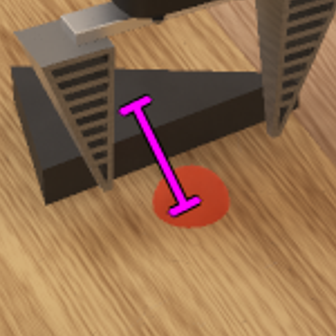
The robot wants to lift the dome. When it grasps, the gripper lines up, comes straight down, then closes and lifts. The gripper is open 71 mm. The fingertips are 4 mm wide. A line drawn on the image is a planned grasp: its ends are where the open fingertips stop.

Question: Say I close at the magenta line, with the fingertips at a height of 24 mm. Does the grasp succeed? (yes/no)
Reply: no
